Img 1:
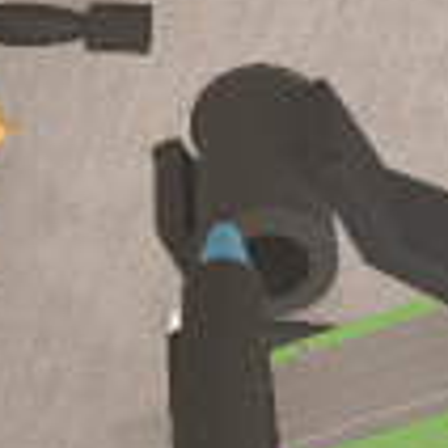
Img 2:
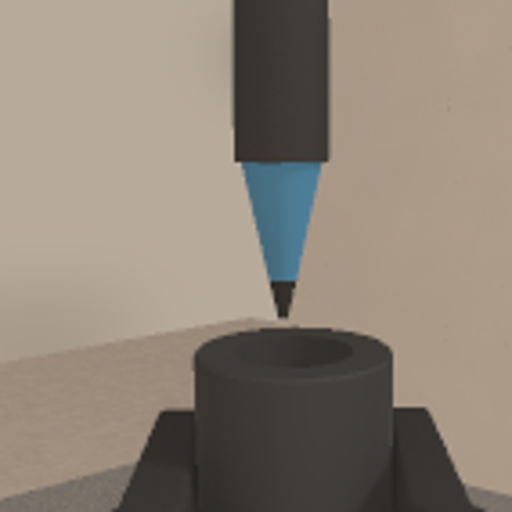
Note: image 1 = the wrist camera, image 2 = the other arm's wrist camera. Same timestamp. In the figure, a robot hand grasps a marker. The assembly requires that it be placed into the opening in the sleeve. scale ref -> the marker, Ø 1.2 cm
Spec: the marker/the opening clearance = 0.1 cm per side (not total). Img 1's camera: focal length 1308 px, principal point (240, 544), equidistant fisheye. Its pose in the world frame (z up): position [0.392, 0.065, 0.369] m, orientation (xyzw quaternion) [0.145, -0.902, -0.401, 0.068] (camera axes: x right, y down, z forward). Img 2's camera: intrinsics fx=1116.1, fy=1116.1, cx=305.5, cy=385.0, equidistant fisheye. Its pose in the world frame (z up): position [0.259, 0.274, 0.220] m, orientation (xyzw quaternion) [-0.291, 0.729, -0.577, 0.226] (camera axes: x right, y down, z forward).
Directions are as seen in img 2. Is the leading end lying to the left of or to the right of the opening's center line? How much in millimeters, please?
Left, 1.2 mm
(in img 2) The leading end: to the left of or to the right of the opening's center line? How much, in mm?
Left, 1.2 mm
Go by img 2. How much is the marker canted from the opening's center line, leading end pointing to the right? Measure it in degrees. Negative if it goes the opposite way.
0
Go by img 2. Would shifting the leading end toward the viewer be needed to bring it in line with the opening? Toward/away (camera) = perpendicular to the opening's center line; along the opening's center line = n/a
Yes
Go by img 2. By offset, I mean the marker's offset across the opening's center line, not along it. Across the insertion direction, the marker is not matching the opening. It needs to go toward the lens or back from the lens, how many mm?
Toward the lens, 13.5 mm.
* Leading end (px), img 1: (225, 213)
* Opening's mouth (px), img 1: (268, 266)
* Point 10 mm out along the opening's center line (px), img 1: (270, 306)
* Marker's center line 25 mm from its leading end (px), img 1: (222, 311)
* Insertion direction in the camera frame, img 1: [-0.02, -0.79, 0.62]
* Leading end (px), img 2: (283, 318)
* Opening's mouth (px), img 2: (293, 350)
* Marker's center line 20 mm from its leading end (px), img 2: (281, 161)
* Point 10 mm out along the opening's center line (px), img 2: (292, 266)
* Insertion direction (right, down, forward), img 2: [0.01, 0.96, 0.29]
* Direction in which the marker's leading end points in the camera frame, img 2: [0.01, 0.97, 0.24]
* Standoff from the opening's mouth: 0.5 mm
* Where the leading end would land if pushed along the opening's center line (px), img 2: (283, 322)
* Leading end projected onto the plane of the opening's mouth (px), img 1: (225, 211)
